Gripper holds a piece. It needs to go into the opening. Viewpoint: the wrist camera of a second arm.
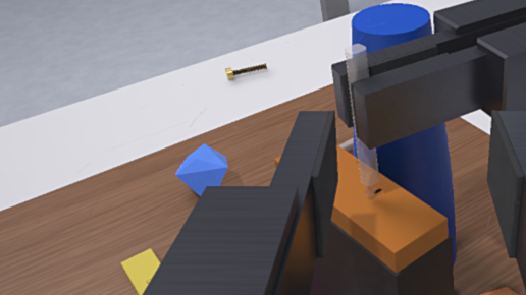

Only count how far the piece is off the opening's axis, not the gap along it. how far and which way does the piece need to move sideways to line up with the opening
2.6 mm right
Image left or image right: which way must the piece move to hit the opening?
Image right
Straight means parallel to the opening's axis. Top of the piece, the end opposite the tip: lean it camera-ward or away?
Away
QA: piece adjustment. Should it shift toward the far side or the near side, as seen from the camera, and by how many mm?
Far side, 4.9 mm
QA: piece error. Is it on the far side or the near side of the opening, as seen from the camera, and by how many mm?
Near side, 4.9 mm
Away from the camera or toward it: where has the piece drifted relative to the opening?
Toward it
